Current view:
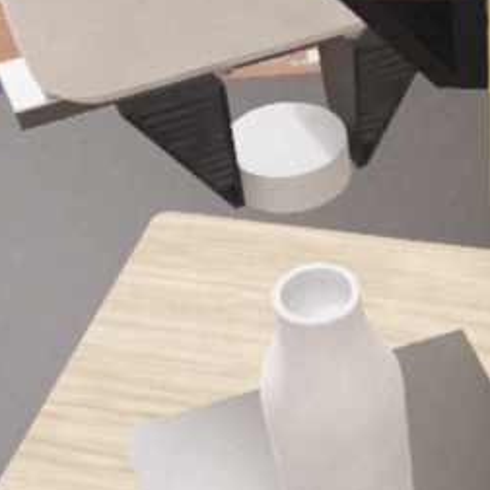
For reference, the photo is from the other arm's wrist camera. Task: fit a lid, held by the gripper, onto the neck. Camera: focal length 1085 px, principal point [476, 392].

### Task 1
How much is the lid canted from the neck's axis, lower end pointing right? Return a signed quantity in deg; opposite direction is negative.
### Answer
0.0

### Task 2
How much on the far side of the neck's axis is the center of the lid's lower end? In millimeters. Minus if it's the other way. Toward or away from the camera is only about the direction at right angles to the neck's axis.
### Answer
4.3

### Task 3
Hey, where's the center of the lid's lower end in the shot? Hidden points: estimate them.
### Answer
[291, 175]

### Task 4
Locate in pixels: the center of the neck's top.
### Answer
[316, 292]

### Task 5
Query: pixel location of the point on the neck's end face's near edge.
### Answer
[321, 322]

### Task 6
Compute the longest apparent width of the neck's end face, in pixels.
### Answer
86 px

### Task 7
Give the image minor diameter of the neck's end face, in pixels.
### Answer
59 px

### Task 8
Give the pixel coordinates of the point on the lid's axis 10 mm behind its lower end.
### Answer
[286, 146]

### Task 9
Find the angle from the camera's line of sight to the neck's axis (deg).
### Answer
46.5°

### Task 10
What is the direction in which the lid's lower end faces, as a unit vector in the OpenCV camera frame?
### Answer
[0.01, 0.65, 0.76]

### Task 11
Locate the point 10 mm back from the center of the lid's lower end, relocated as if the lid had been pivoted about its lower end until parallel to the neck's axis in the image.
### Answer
[286, 146]

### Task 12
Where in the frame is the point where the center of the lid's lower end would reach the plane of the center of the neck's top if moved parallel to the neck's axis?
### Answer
[310, 284]
